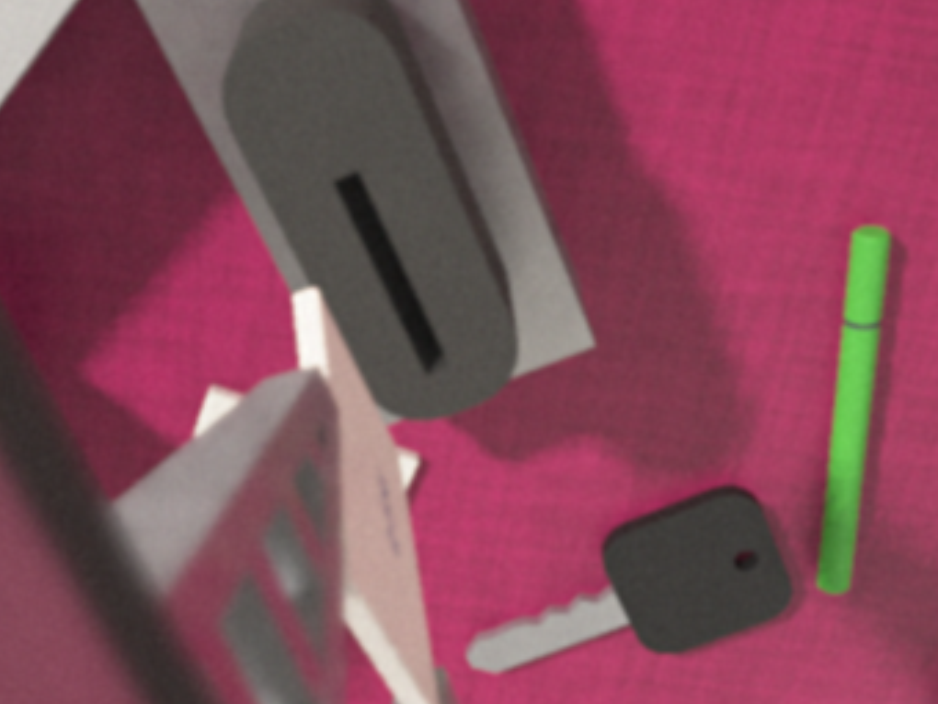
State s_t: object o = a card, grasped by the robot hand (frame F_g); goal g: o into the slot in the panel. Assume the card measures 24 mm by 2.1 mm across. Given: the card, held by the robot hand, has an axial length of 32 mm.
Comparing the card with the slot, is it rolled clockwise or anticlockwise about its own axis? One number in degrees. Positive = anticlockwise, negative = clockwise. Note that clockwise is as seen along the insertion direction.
-5

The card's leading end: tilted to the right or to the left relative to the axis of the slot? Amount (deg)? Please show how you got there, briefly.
Leading end at (349, 378)
30 mm back along its center line: (385, 643)
If it were straight, that would be at (336, 560)
The difference has a component of 53.8 px to the right
At about 12.67 px/mm, that's 53.8 / 12.67 = 4.2 mm
Its rear end leans asin(4.2 / 30) = 8° that way, so its leading end points to the left
So: left, 8°

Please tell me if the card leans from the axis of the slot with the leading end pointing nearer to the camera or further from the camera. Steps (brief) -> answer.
If it were straight, the card would be seen about 28° from end-on
It's seen about 46° from end-on
Its rear end leans 46 - 28 = 18° further from the camera, so its leading end points nearer to the camera
So: nearer
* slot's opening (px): (394, 278)
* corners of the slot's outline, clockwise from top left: (332, 181), (358, 170), (450, 366), (426, 376)
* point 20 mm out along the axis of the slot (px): (392, 361)
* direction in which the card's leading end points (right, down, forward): [-0.14, -0.79, 0.59]
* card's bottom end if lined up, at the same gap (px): (391, 385)
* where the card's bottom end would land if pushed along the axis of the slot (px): (358, 271)
